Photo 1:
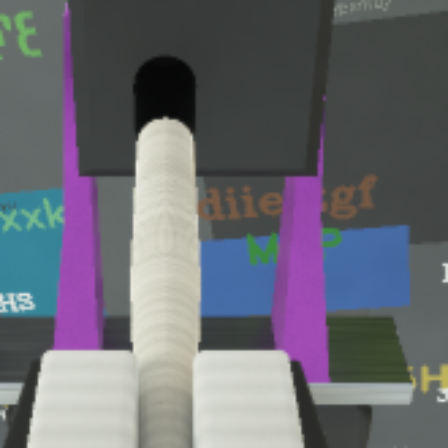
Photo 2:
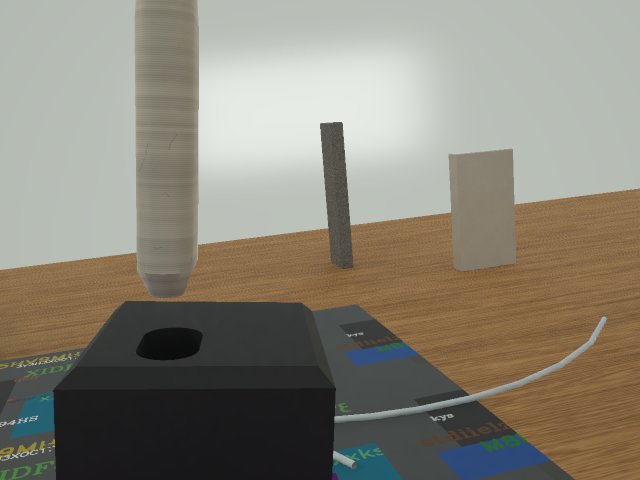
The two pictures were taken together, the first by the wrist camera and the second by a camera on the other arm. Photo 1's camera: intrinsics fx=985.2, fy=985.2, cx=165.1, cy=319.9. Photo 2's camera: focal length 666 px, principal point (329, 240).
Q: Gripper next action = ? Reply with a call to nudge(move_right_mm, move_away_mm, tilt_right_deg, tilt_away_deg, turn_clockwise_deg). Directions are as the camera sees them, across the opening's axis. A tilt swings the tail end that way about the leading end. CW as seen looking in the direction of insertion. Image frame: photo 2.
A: nudge(0.3, 3.0, 0, 0, 0)

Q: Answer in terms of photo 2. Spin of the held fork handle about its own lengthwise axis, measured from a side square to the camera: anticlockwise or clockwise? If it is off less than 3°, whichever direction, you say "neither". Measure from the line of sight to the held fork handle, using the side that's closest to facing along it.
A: Clockwise
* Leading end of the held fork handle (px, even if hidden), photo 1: (165, 153)
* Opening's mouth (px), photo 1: (164, 107)
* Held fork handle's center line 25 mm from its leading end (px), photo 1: (165, 247)
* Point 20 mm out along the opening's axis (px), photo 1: (164, 171)
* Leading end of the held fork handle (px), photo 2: (168, 290)
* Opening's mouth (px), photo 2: (170, 342)
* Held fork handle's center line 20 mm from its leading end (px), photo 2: (168, 151)
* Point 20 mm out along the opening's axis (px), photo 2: (170, 211)
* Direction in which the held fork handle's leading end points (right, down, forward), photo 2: [-0.04, 0.99, 0.16]
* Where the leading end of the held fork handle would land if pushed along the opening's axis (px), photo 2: (168, 349)
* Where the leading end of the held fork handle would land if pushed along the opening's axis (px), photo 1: (165, 126)

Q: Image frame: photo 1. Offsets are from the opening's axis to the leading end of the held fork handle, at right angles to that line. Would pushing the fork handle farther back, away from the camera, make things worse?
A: Yes

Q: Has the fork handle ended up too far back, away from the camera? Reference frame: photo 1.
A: Yes
